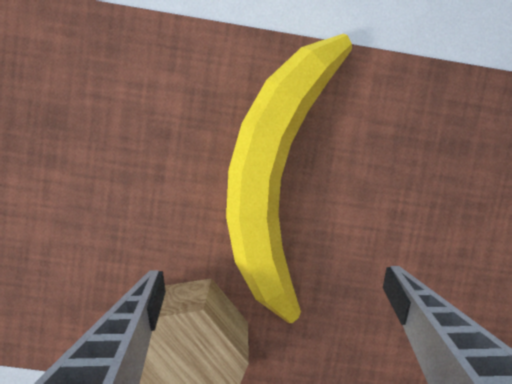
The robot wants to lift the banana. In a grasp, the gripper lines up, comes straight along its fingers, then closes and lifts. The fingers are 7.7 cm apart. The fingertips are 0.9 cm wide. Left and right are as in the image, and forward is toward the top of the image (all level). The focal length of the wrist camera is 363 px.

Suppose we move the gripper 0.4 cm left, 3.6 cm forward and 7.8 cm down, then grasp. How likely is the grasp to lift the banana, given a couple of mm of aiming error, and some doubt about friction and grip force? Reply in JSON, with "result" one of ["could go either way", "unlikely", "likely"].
{"result": "likely"}

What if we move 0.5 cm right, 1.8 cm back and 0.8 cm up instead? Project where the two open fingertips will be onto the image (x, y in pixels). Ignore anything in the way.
(174, 342) and (404, 337)
